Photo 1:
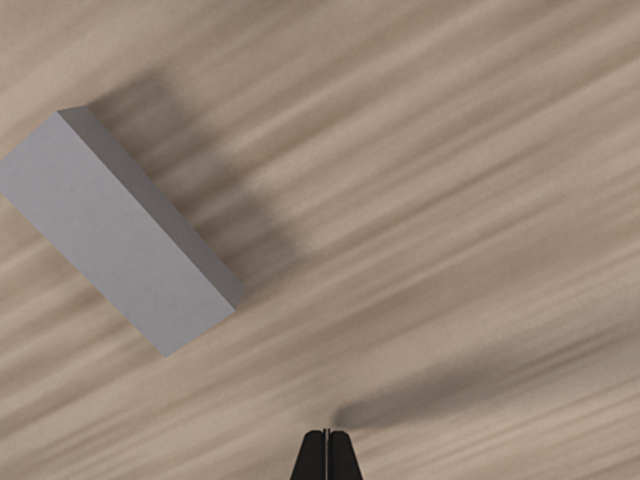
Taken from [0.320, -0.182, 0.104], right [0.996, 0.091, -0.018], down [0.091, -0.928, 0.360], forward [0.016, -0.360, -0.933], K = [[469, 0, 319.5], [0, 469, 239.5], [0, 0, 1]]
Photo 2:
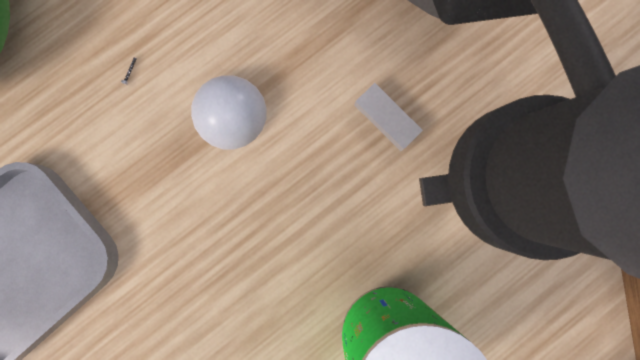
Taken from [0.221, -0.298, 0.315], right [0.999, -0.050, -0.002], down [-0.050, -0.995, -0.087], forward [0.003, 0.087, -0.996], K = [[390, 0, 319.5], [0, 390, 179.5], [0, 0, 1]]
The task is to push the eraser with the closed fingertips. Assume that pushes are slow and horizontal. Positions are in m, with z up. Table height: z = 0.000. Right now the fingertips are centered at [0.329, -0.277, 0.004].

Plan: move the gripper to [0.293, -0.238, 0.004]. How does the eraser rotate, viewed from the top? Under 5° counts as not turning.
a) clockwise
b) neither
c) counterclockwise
b

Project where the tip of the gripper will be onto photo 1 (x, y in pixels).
[191, 299]

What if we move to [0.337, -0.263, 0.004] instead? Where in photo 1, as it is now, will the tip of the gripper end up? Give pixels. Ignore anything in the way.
[361, 397]

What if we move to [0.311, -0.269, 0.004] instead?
[262, 408]
